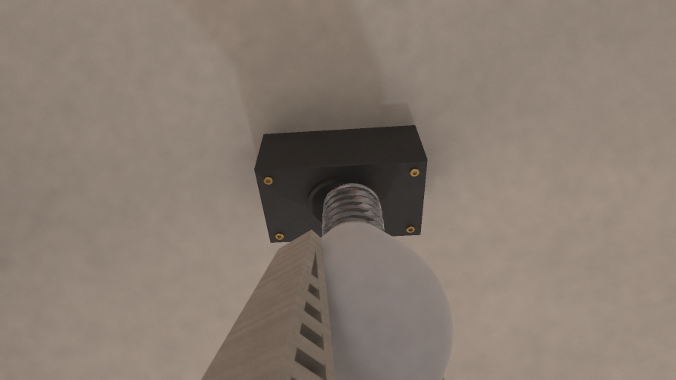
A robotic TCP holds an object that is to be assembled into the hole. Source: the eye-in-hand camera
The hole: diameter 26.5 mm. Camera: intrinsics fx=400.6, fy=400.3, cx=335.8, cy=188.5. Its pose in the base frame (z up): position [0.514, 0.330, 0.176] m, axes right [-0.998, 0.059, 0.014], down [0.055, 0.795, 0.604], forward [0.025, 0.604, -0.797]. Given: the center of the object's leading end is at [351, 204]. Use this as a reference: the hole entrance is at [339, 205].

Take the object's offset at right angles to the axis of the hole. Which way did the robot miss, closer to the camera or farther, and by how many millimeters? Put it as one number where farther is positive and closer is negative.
-3 mm

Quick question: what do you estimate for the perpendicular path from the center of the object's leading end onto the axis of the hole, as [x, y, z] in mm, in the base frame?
[5.3, 3.4, 0.0]

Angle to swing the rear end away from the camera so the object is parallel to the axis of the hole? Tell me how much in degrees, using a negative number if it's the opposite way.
0

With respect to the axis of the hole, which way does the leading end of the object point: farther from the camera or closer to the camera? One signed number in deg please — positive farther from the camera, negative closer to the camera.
0

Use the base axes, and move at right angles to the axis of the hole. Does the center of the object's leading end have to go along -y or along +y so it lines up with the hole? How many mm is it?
3 mm +y

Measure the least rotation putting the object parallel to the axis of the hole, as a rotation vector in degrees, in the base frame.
[0, 0, 0]

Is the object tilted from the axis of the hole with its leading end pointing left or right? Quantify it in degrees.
0°

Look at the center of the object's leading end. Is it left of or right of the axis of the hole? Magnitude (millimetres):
5 mm right

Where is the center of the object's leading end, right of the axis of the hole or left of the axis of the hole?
right
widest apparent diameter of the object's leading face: 53 px
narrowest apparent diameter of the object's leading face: 40 px
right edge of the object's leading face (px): [377, 203]
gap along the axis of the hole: 4 mm
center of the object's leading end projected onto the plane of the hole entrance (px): [351, 199]
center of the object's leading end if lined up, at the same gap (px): [340, 211]
